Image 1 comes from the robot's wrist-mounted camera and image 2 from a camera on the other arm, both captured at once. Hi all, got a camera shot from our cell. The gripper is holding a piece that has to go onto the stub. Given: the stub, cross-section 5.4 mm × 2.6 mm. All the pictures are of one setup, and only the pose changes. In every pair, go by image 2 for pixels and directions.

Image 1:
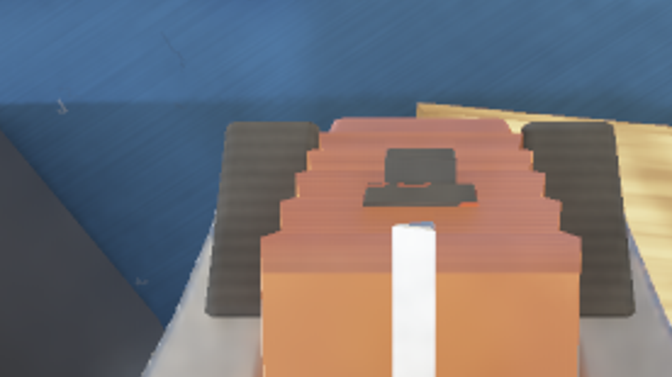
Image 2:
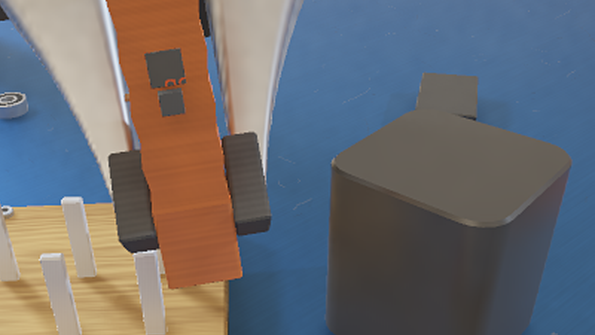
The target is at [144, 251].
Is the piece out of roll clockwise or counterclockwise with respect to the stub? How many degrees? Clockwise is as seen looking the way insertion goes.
counterclockwise, 5.1°
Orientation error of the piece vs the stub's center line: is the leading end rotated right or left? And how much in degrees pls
right, 4.3°
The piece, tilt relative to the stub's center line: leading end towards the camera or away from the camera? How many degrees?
towards, 6.1°
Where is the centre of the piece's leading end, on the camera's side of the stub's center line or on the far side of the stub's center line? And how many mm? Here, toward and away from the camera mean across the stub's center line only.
camera's side, 14.1 mm
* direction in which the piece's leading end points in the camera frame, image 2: [0.12, 0.87, 0.48]
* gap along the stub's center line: 3.4 mm

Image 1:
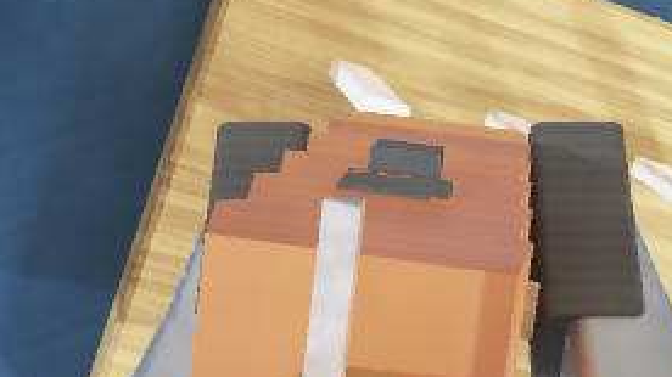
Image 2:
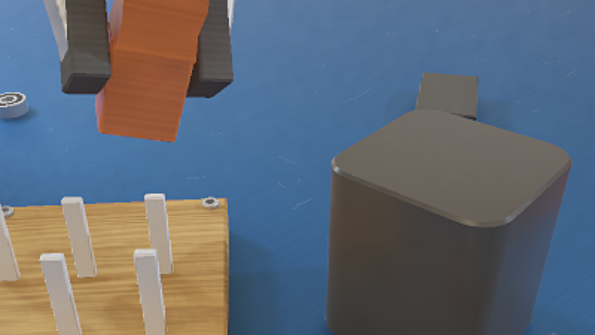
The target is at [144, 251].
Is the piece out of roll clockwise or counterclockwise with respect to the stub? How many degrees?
counterclockwise, 12.4°
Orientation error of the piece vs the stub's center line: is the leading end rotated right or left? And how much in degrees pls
left, 17.1°
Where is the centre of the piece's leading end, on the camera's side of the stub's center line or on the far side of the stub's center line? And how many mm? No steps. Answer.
far side, 1.2 mm
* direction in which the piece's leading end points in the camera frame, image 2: [-0.27, 0.80, 0.54]
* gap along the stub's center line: 32.4 mm

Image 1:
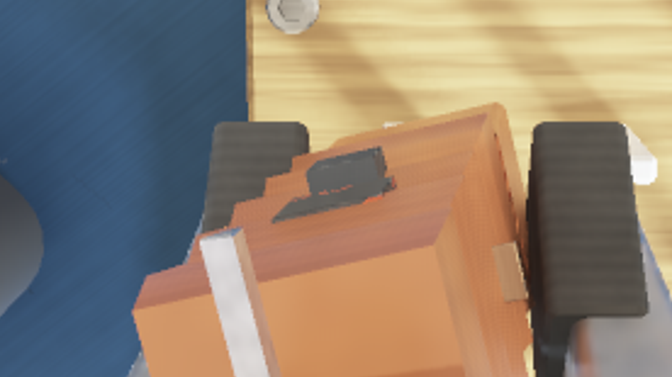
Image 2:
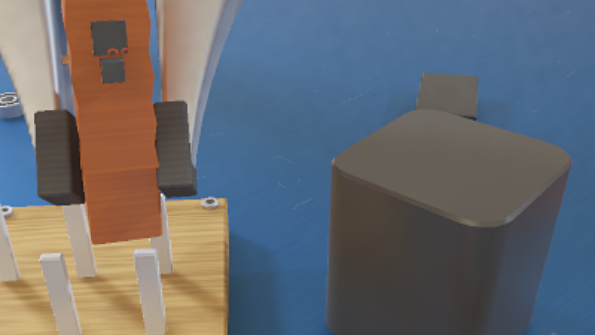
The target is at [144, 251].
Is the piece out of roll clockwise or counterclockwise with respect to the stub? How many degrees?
counterclockwise, 13.6°
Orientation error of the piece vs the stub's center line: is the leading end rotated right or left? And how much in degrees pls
left, 3.2°
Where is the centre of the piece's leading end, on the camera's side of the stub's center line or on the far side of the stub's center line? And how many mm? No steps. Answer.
far side, 1.6 mm
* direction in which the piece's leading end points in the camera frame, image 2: [-0.03, 0.83, 0.56]
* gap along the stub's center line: 6.9 mm

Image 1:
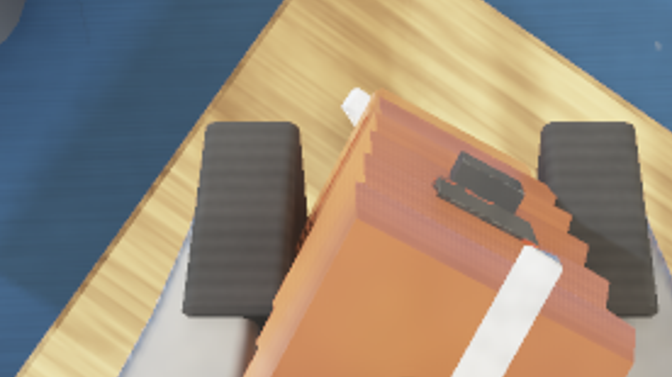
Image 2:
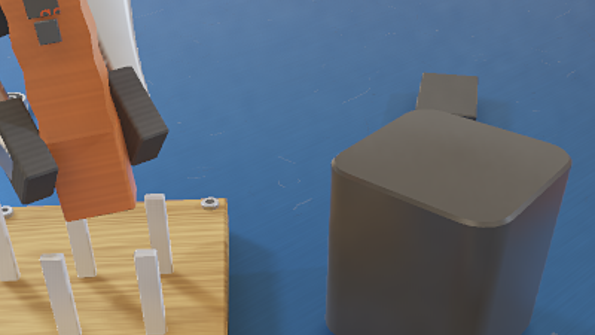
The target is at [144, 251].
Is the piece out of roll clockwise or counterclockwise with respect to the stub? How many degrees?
counterclockwise, 7.0°
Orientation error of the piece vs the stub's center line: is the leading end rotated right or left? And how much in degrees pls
right, 4.9°
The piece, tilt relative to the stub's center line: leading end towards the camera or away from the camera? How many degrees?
towards, 10.5°
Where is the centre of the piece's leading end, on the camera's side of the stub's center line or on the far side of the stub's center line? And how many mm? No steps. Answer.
far side, 5.5 mm
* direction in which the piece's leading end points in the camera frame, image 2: [0.15, 0.89, 0.42]
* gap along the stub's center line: 11.0 mm
